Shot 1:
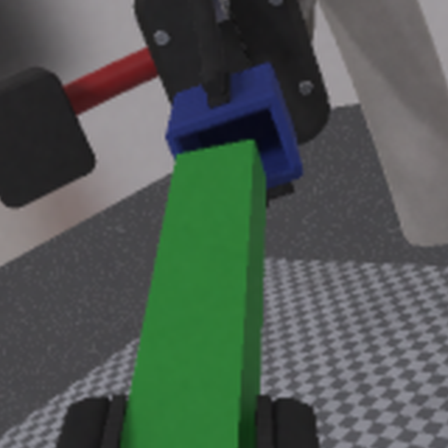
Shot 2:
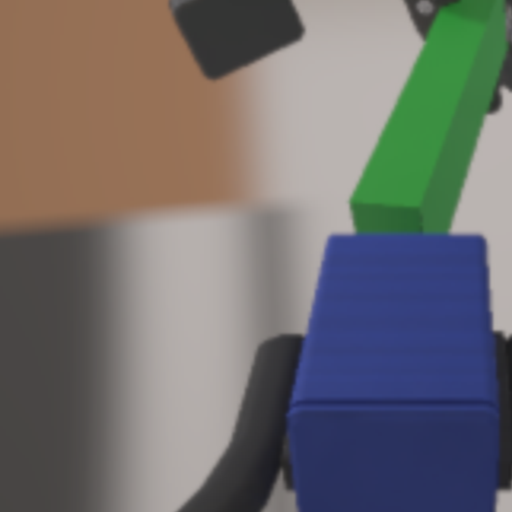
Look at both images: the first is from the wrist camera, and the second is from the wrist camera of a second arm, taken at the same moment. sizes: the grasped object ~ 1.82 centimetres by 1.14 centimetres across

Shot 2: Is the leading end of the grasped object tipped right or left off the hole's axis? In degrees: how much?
Left, 12°
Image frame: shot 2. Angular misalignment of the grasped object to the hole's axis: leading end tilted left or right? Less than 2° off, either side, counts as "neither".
Left
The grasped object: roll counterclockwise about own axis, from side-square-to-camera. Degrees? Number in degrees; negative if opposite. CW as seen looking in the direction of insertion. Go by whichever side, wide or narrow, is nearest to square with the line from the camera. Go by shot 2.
-22
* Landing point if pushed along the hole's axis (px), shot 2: x=385, y=304
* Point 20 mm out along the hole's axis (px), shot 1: x=235, y=188
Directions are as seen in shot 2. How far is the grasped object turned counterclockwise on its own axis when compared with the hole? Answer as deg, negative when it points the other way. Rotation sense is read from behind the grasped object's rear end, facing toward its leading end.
-4
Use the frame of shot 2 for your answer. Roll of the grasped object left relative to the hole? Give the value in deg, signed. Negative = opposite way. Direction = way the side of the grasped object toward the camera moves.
4
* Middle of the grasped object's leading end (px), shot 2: x=390, y=248
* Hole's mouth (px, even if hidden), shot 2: x=408, y=315
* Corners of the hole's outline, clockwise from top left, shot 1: x=178, y=139, x=269, y=109, x=291, y=170, x=202, y=198
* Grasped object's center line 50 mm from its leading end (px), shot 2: x=455, y=81
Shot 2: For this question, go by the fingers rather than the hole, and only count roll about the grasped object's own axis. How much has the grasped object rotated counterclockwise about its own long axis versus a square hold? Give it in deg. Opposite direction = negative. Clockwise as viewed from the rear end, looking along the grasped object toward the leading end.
16
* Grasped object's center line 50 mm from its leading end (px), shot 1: x=203, y=337
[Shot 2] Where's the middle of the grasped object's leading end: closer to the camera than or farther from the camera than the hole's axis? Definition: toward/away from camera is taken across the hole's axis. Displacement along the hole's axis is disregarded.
Closer
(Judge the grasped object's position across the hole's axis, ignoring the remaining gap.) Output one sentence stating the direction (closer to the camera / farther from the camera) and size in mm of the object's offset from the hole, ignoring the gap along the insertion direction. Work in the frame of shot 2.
The object is 2 mm closer to the camera.
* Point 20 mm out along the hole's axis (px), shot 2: x=413, y=235
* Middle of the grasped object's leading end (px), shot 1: x=221, y=166
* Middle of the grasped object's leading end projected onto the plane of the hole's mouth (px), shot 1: x=222, y=145
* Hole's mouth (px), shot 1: x=235, y=155
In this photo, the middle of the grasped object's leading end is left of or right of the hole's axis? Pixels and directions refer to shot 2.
Left
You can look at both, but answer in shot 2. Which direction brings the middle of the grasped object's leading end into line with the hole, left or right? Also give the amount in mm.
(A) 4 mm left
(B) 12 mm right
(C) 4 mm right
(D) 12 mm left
C
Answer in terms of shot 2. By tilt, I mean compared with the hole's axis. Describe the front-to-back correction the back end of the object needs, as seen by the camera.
Leaning away from the camera
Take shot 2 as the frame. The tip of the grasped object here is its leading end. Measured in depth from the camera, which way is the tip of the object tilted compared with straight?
Away from the camera
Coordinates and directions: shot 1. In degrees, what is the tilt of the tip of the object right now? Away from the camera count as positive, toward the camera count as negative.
-14°
